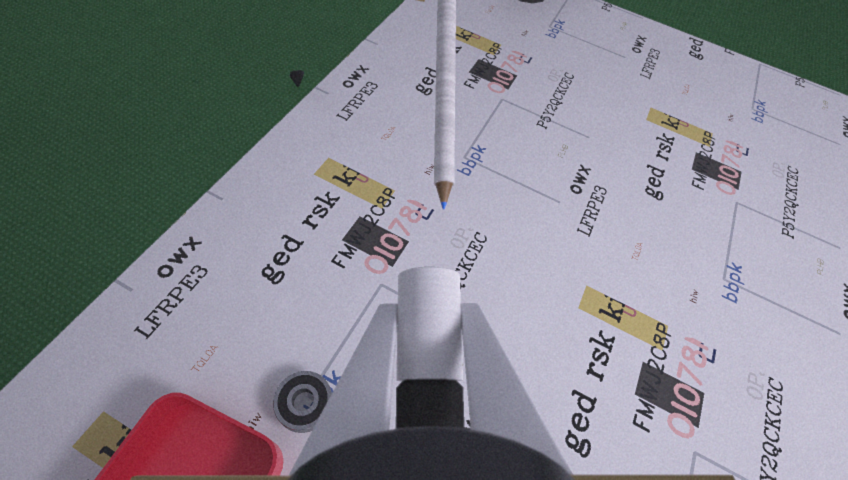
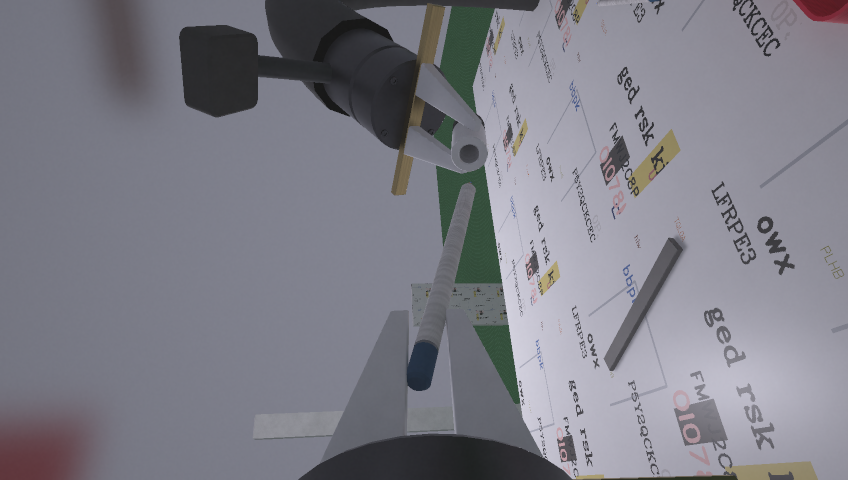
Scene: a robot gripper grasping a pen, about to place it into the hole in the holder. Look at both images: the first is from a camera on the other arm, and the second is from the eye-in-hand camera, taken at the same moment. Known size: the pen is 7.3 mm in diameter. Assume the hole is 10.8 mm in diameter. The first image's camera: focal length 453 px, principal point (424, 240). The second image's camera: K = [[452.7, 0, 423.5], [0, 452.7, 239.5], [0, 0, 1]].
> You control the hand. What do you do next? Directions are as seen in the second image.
Swing the pen's rear end 7° right, pivoting on its leading end. Move the pen 5.6 mm to the near side. Then guide it straight in.
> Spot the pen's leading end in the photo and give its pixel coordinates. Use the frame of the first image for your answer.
(443, 209)
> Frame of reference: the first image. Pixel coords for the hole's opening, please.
(428, 275)
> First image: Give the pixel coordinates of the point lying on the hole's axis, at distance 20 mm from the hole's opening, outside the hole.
(428, 218)
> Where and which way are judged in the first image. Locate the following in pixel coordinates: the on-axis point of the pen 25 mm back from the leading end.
(444, 143)
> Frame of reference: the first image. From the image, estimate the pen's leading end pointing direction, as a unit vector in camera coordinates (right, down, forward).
[-0.02, 0.97, -0.23]
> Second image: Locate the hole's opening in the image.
(469, 154)
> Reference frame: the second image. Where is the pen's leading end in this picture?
(470, 182)
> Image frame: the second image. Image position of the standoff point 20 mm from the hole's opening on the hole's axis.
(469, 168)
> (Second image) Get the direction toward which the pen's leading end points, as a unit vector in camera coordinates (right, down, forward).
[0.19, -0.52, 0.83]
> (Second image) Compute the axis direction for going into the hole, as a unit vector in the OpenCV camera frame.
[0.08, -0.52, 0.85]
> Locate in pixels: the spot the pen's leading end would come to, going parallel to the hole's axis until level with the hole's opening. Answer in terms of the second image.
(469, 164)
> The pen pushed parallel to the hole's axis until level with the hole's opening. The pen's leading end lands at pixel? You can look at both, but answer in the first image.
(445, 276)
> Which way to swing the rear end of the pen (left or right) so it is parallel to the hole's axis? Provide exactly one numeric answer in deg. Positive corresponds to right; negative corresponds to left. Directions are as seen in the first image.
-2
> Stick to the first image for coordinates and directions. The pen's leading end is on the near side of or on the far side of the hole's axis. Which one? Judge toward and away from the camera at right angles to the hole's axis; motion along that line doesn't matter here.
Far side
